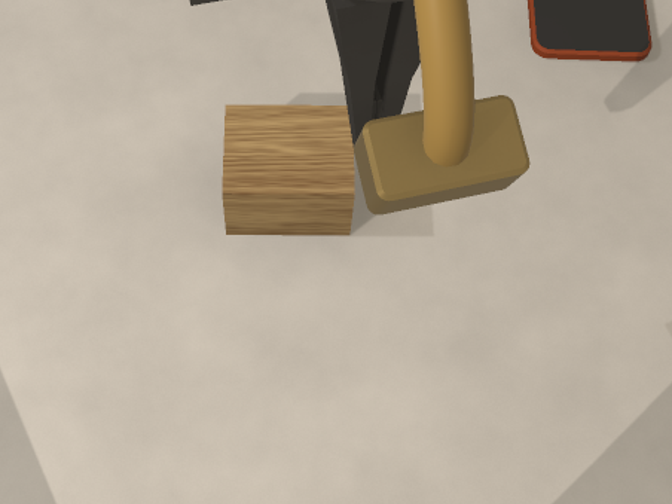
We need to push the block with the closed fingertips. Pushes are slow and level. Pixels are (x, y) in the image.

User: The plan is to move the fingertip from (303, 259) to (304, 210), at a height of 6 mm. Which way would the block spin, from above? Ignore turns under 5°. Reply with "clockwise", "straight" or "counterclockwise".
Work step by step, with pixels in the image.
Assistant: In the image, it goes mostly up.
The center of mass is at (288, 171). Projected to the push's height, it's at (288, 187).
The push's line passes right of the center of mass.
Pushing up, right of the center of mass, turns it counterclockwise.
Answer: counterclockwise
